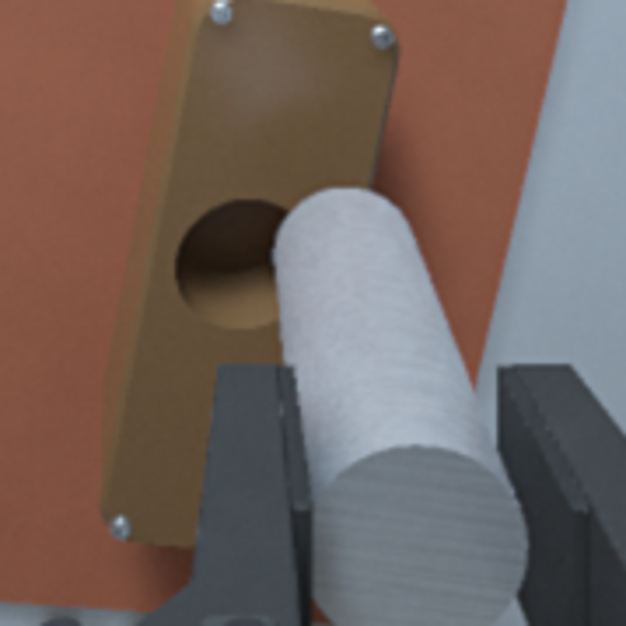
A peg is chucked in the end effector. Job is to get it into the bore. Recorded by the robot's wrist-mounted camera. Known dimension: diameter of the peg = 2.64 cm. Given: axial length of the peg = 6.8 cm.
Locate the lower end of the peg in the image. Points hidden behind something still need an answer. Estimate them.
(344, 255)

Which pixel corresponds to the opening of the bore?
(244, 264)

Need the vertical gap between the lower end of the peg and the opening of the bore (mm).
23 mm

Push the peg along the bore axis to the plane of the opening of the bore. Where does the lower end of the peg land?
(319, 195)

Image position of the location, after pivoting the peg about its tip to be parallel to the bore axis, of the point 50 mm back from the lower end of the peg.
(428, 454)

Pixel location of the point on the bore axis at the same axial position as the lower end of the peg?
(260, 333)

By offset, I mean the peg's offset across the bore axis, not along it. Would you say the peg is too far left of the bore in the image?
No

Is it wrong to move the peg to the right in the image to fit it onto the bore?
Yes

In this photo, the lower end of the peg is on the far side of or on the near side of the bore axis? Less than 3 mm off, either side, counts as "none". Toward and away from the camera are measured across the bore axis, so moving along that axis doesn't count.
Near side

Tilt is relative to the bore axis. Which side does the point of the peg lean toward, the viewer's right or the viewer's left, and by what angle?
The viewer's right, 5°

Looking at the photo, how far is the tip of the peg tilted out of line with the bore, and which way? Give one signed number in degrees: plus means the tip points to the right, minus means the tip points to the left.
5°

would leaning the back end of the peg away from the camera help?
yes

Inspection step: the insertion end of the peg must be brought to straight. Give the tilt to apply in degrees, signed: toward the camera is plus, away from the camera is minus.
4°

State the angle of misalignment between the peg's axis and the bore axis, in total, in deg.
7°
